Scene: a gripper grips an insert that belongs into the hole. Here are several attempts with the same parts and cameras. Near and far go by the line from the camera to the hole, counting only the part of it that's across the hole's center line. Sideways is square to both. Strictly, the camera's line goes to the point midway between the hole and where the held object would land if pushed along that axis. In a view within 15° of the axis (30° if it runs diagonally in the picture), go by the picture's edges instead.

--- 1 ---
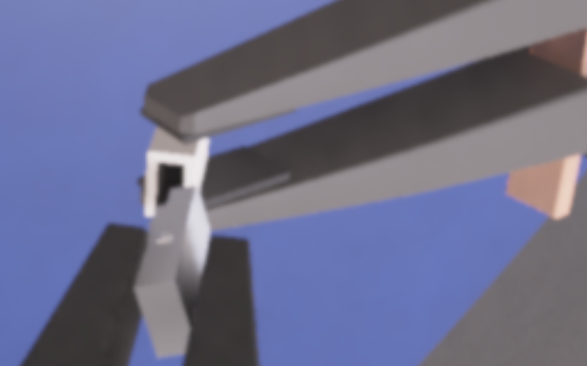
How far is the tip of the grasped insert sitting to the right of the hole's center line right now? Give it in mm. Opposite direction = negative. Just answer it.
3.9
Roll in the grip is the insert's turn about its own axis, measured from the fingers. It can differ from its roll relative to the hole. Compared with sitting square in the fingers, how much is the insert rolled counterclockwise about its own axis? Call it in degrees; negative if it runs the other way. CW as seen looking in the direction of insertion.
18
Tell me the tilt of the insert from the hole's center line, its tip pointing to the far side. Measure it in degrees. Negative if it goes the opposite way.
2
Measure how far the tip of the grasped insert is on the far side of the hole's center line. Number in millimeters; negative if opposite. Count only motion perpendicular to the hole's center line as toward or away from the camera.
0.3
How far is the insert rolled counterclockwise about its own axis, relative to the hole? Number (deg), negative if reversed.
18
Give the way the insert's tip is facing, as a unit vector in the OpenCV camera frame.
[0.05, -0.21, 0.98]

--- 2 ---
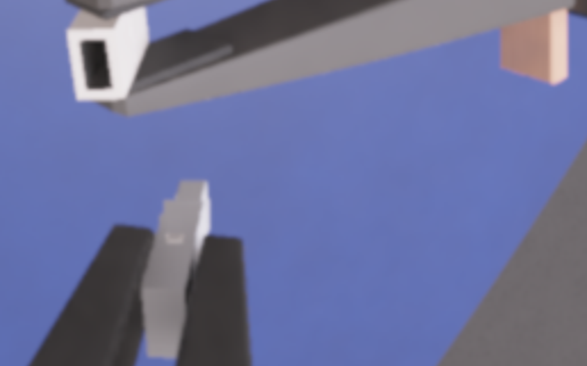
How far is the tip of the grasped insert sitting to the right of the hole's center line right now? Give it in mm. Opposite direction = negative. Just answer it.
21.2
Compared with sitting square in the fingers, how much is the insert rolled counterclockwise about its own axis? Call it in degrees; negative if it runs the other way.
5
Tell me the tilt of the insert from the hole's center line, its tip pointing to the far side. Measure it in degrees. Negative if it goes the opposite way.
0
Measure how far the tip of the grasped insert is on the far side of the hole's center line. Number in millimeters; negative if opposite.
12.9
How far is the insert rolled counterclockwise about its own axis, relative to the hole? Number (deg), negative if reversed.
-4
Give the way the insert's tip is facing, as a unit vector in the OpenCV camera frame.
[0.08, -0.26, 0.96]

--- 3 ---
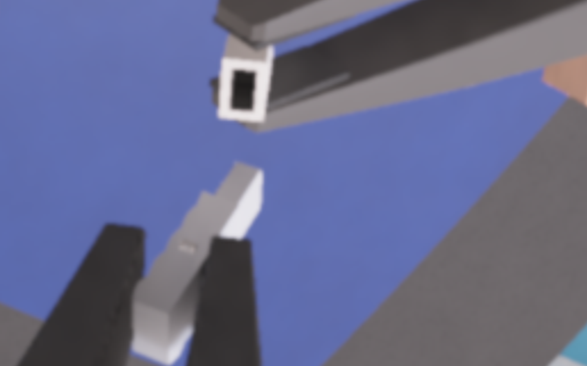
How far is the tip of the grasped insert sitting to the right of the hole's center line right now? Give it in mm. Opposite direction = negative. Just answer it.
3.3
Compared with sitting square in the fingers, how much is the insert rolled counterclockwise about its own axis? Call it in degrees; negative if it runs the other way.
1
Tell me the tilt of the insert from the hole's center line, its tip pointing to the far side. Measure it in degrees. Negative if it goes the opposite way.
-11
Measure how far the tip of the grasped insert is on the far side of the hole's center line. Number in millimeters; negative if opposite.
-0.6
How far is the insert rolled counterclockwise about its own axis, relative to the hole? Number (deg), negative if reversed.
-1
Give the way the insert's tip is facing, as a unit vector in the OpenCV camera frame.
[0.41, -0.45, 0.79]

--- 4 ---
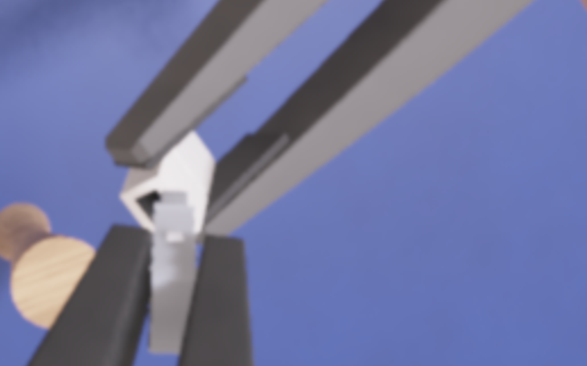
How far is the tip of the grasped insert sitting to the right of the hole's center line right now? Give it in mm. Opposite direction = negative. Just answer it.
2.0
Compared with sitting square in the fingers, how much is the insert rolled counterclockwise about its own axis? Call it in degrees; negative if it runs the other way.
0
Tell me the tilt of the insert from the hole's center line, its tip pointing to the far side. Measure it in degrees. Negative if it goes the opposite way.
7
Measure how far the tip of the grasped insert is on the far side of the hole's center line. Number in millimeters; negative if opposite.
-3.7
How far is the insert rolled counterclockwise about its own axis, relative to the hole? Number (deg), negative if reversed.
-37
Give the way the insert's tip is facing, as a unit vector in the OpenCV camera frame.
[-0.05, -0.17, 0.98]

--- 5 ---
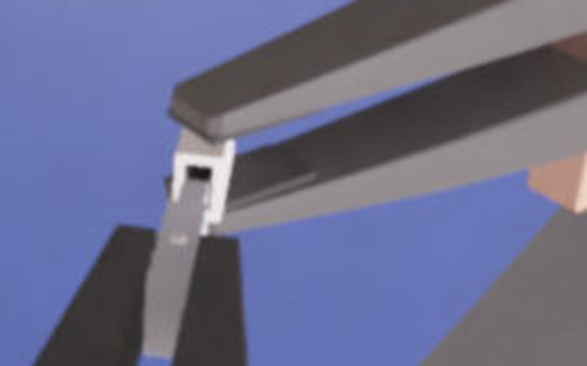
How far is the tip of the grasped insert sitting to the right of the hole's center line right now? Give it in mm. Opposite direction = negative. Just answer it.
0.0
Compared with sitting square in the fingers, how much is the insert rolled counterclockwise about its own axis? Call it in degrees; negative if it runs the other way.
0
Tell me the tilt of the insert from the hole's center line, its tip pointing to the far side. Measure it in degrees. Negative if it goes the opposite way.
0
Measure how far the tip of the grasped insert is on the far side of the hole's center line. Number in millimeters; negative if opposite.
0.0
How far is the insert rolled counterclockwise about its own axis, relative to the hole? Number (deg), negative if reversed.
0
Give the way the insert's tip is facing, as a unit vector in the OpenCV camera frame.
[0.08, -0.26, 0.96]

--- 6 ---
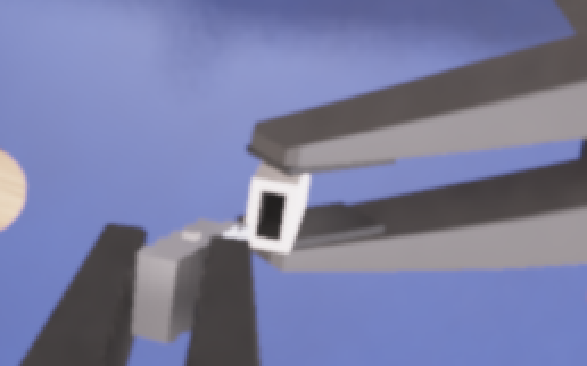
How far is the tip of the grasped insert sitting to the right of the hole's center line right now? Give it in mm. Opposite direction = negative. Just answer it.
-3.0
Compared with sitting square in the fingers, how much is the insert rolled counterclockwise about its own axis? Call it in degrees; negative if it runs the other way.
-2
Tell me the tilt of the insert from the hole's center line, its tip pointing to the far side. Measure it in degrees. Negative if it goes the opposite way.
4
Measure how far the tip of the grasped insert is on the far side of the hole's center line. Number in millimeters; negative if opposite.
3.1
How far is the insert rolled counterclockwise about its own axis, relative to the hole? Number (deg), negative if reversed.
2
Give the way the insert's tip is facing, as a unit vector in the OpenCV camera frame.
[0.33, 0.07, 0.94]

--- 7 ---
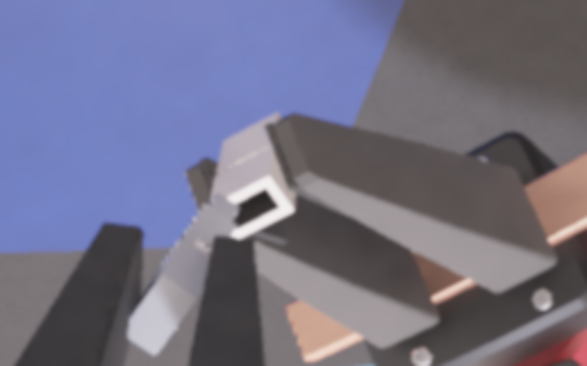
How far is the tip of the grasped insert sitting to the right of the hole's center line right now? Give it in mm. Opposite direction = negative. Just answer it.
-5.2
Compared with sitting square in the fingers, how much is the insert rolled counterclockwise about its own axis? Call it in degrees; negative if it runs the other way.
-27
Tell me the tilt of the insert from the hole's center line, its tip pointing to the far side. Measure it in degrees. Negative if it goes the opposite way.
5
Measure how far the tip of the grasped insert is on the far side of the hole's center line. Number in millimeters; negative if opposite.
-3.0
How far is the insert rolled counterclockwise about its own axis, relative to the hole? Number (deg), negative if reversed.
26
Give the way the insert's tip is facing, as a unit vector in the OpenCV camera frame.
[0.21, -0.15, 0.97]

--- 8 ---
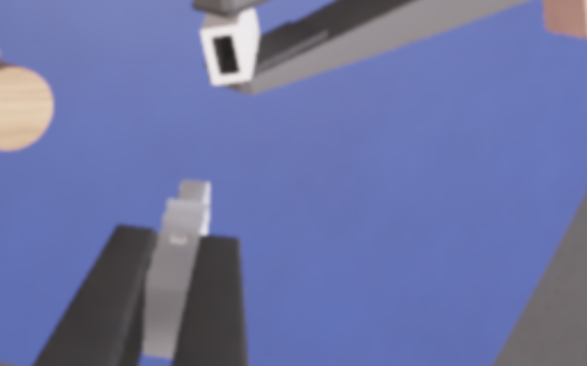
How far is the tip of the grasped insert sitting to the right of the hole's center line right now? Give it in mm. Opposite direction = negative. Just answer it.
0.8
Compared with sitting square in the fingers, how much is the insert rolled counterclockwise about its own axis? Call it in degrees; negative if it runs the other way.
0
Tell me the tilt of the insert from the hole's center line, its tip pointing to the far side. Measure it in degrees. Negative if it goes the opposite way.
0
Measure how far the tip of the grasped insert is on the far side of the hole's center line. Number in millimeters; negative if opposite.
1.6
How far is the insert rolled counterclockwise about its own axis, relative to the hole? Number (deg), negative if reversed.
-15
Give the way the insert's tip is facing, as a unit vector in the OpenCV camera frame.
[0.08, -0.26, 0.96]
